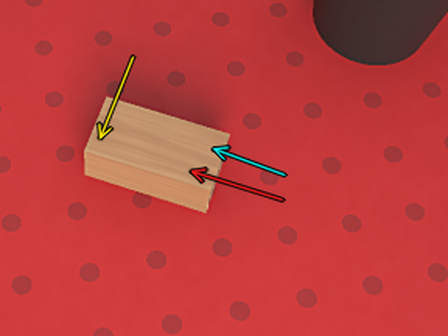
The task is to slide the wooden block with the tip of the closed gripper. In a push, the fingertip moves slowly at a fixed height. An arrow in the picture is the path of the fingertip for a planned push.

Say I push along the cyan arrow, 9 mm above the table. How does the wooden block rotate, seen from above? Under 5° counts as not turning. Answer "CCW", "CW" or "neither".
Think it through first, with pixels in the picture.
The push goes from [284, 174] to [214, 149].
In the picture, it goes mostly left.
The center of mass is at [156, 154].
The push's line passes above the center of mass.
Pushing left, above the center of mass, turns it counterclockwise.
Answer: CCW
